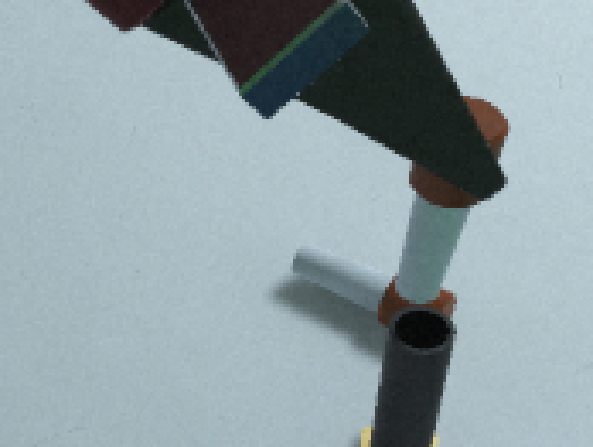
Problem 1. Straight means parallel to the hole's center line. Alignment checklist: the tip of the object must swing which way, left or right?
right
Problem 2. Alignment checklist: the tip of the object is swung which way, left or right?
left
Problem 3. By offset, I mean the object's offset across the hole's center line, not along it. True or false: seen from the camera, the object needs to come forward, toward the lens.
True
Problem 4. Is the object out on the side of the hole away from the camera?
Yes
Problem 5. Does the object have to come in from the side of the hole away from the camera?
Yes
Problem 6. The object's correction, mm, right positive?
2.6 mm
